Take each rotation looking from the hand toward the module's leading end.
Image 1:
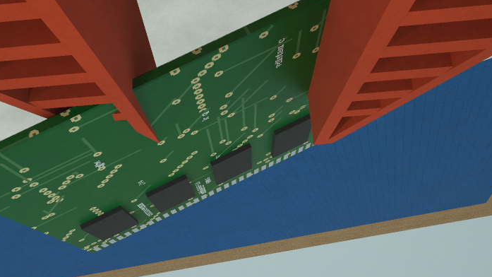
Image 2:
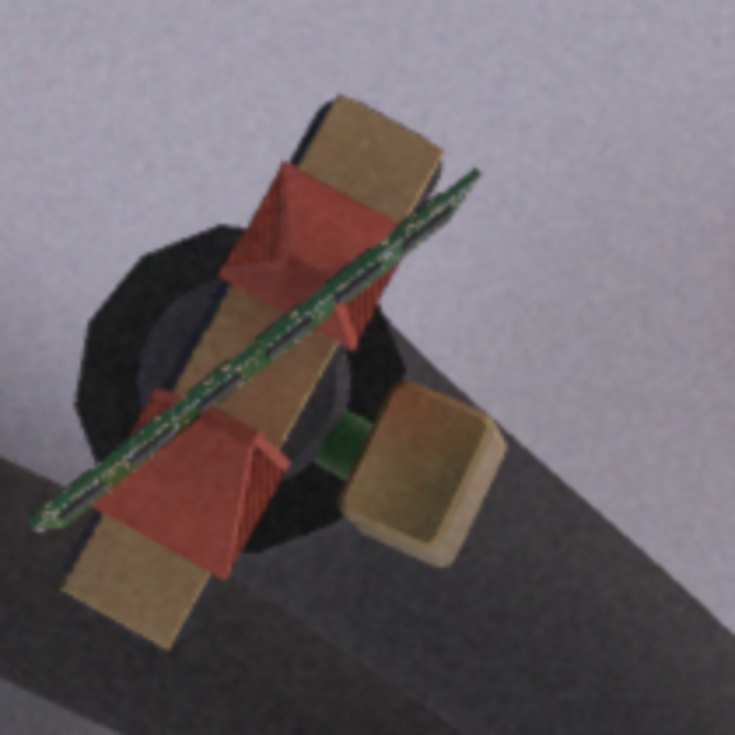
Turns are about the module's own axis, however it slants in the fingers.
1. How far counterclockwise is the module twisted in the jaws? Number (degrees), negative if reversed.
23
